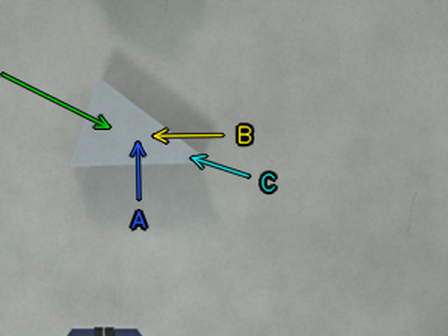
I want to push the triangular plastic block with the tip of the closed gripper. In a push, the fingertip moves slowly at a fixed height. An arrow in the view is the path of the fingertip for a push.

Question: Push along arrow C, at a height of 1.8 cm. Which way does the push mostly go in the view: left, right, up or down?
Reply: left

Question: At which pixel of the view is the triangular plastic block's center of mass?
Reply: (125, 136)

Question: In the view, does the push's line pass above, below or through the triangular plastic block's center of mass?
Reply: Through it

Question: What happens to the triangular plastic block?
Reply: It slides along with almost no turn.
